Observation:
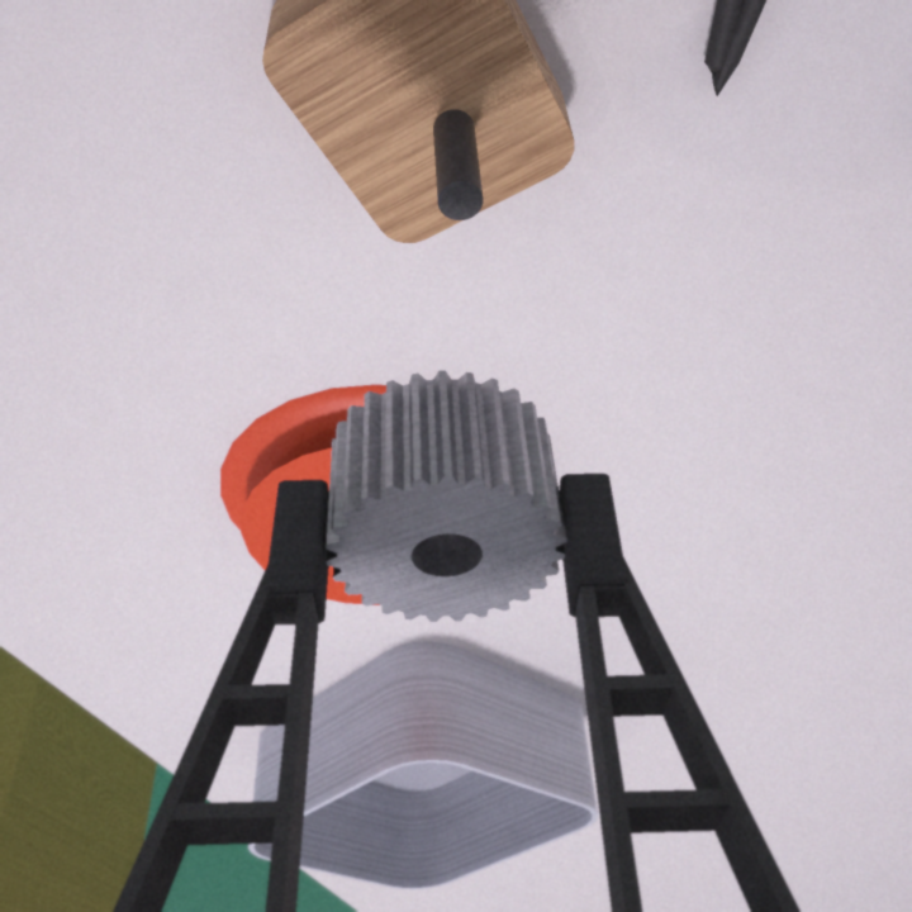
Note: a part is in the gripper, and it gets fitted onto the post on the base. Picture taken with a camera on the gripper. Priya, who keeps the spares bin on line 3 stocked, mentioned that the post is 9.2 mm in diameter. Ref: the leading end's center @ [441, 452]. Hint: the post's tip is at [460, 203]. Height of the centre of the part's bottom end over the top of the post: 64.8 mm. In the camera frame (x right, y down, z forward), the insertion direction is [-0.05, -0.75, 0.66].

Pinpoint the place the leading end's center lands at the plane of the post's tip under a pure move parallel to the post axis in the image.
[429, 213]
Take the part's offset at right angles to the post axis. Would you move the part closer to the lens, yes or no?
Yes
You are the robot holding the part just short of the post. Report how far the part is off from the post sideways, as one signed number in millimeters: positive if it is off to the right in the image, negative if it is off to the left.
-6 mm
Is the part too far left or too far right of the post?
left
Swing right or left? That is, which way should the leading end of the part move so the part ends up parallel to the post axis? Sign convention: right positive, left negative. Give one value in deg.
0
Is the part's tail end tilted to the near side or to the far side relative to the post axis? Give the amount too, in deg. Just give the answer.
1 degree to the near side
